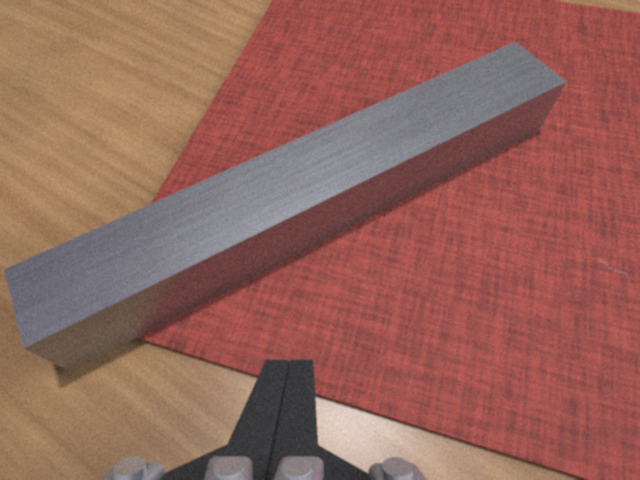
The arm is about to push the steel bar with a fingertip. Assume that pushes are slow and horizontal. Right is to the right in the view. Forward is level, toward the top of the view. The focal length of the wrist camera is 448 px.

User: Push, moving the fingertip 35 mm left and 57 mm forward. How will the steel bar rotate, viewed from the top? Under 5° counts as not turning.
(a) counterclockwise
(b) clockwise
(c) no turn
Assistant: b

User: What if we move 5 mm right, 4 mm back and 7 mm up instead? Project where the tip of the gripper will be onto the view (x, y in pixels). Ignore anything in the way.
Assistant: (308, 411)

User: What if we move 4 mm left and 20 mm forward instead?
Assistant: (278, 324)

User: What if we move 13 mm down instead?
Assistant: (293, 409)
